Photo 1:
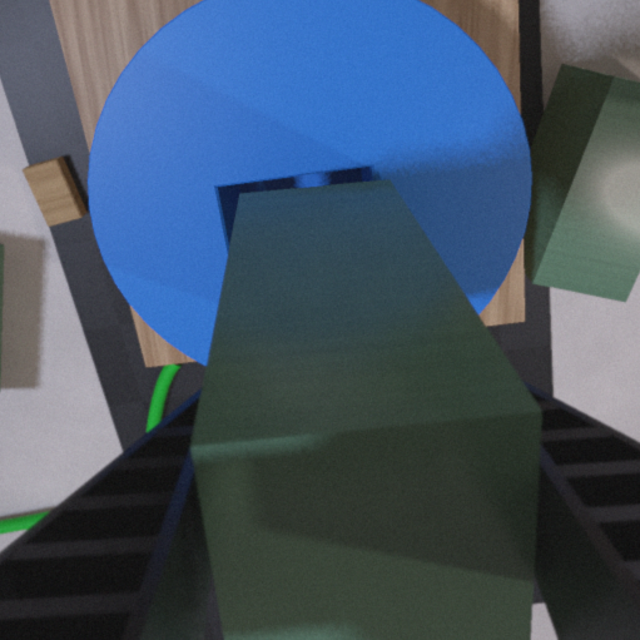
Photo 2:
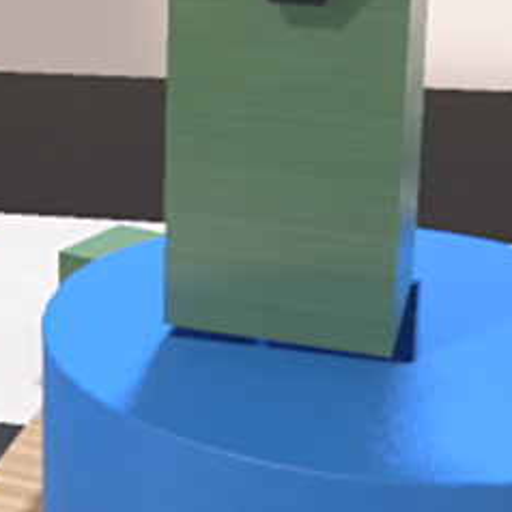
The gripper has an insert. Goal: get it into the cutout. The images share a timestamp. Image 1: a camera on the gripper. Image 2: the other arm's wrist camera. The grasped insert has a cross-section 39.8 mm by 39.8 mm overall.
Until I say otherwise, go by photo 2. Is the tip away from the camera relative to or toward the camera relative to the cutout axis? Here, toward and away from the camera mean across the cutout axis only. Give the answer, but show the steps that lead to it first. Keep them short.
Photo 2: tip at (294, 296), cutout at (303, 306)
Photo 1: tip at (320, 254), cutout at (304, 247)
Let g be the gap along the axis, d the offset away from photo 2's camera, and s the offset to the right in photo 2
s ≈ -1.6 mm
In photo 2 it looks 1.6 mm out along the axis: 0.94 g + 0.35 d = 1.6
In photo 1 it looks 4.3 mm across the axis (right is positive): -0.98 d - 0.22 s = 4.3
Solving: g = 3.2 mm, d = -4.0 mm
Answer: Toward

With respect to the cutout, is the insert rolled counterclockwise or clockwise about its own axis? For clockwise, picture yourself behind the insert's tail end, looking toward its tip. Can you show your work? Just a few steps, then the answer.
Across its tip, its midline runs from (191, 283) to (403, 311)
Matched to the cutout, that would run from (190, 285) to (403, 309)
So it's rolled about 3° clockwise
Answer: Clockwise

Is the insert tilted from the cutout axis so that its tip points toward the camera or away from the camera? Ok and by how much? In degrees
Away, 2 degrees

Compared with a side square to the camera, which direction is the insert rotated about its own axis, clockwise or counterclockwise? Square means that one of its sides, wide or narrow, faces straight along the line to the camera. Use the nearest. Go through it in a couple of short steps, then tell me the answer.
Across its tip, its midline runs from (191, 283) to (403, 311)
Square to the camera, that would run from (188, 289) to (403, 304)
So it's rolled about 10° clockwise
Answer: Clockwise

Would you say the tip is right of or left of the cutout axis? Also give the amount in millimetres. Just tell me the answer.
Left, 1.6 mm

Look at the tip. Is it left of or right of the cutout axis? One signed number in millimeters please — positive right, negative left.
-1.6
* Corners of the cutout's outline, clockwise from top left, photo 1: (217, 187), (371, 166), (386, 303), (243, 321)
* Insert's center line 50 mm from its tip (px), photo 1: (342, 375)
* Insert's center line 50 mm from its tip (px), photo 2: (304, 35)
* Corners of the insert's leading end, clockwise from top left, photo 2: (216, 248), (413, 272), (391, 357), (162, 324)
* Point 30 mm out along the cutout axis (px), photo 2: (307, 153)
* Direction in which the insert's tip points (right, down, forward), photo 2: [-0.01, 0.98, 0.19]
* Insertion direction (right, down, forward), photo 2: [-0.01, 0.99, 0.15]
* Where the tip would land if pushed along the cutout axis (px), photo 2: (294, 313)
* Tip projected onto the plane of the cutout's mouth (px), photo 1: (320, 249)

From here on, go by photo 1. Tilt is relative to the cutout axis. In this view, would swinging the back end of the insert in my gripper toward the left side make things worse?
No
